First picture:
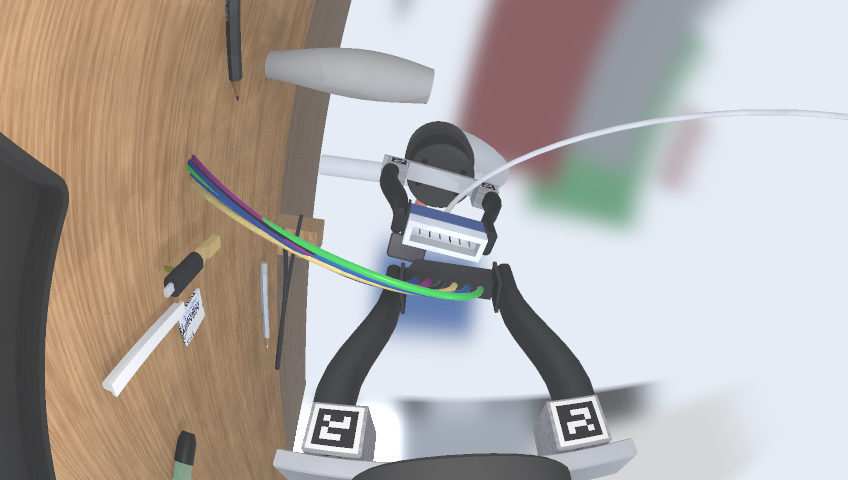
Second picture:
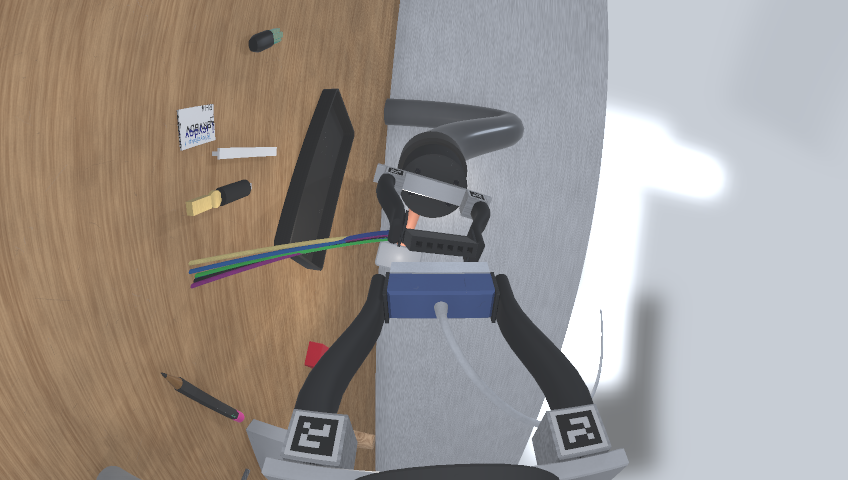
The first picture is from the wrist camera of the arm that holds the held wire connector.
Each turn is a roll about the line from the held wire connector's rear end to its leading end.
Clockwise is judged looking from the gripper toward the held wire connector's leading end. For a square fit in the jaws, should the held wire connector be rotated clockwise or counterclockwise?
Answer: counterclockwise
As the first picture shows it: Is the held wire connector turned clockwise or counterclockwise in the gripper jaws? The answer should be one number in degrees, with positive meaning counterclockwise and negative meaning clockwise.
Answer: -6
